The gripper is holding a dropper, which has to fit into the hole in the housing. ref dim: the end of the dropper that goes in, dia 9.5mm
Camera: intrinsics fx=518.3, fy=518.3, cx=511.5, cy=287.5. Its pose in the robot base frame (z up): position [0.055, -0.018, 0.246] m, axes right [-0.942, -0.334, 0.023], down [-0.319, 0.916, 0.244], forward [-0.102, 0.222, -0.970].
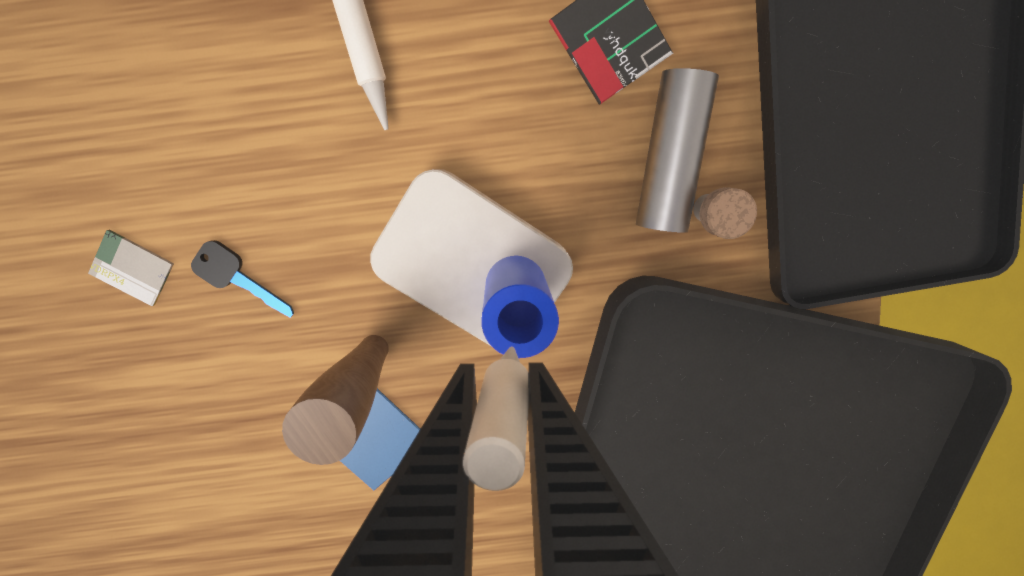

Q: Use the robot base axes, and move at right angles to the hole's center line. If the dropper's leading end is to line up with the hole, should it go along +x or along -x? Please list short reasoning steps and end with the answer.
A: Move right ≈ 3.6 mm, along [-0.91, -0.42, 0.00]
Move to the far side ≈ 0.4 mm, along [-0.42, 0.91, 0.00]
x: 3.6 × -0.91 + 0.4 × -0.42 = -3.4 mm
Answer: -x

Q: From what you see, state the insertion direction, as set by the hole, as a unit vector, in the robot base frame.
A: [0.00, 0.00, -1.00]

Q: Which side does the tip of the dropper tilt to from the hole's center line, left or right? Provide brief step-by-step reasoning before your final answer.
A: Tip at (511, 349)
50 mm back along its center line: (497, 441)
If it were straight, that would be at (517, 434)
The difference has a component of 20.2 px left
At about 4.74 px/mm, that's 20.2 / 4.74 = 4.3 mm
Its back end leans asin(4.3 / 50) = 5° that way, so its tip points right
Answer: right

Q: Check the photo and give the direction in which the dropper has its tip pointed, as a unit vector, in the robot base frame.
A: [-0.07, -0.06, -1.00]

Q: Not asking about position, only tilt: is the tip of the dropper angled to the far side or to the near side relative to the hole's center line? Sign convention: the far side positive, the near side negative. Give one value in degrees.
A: -1

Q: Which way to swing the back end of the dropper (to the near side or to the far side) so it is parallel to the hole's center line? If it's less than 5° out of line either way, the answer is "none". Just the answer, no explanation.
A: none

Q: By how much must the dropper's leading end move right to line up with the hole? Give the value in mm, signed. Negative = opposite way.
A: 3.6

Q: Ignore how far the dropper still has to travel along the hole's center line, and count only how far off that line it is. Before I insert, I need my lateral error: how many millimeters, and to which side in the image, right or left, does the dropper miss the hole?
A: 3.6 mm, left

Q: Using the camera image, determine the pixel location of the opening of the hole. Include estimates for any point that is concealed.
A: (520, 322)

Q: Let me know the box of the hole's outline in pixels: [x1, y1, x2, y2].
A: [497, 300, 542, 343]

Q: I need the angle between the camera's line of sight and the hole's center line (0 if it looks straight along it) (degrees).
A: 18

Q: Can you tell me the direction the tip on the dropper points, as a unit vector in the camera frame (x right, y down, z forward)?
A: [0.06, -0.27, 0.96]

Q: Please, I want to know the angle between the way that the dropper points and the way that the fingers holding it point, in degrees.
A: 27

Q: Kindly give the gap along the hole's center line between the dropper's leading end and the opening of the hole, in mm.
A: 27.0

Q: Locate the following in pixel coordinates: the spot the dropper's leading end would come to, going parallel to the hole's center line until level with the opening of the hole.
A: (510, 322)
